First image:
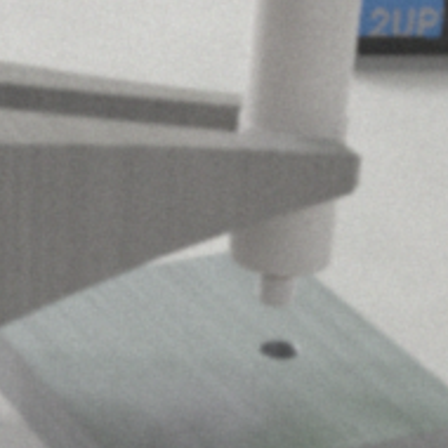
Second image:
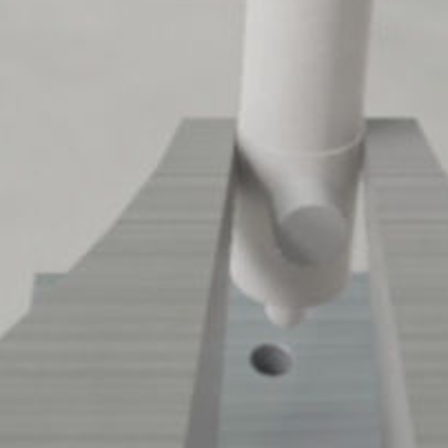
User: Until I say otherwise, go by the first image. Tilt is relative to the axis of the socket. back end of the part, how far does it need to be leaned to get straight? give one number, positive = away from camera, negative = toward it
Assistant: -2°
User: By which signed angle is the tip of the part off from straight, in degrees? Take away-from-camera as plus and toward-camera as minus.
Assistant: -2°
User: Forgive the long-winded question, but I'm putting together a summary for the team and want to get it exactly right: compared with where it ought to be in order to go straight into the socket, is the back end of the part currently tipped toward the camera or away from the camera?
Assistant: Away
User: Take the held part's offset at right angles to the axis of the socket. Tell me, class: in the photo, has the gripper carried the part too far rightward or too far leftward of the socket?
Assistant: It has carried it too far leftward.
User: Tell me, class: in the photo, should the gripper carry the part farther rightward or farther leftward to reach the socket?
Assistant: It should carry it farther rightward.
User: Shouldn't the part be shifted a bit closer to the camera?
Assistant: No
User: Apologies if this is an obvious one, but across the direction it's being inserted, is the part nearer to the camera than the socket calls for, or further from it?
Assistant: nearer
